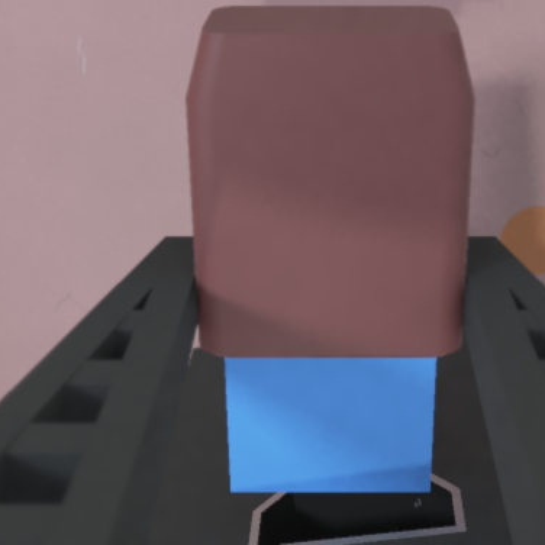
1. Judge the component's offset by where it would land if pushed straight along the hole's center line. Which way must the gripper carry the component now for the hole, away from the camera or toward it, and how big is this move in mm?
Toward the camera, 0.6 mm.
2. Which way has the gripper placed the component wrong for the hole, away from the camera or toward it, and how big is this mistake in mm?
Away from the camera, 0.6 mm.
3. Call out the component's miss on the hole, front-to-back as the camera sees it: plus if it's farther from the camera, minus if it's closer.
+0.6 mm
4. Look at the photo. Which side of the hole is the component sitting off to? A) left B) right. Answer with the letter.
A
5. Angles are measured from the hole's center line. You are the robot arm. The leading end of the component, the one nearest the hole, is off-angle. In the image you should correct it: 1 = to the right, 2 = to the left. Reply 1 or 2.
1
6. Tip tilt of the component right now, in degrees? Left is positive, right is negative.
+8.6°
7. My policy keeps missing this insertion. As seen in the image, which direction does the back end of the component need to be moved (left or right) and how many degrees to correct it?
Left, 8.6 degrees
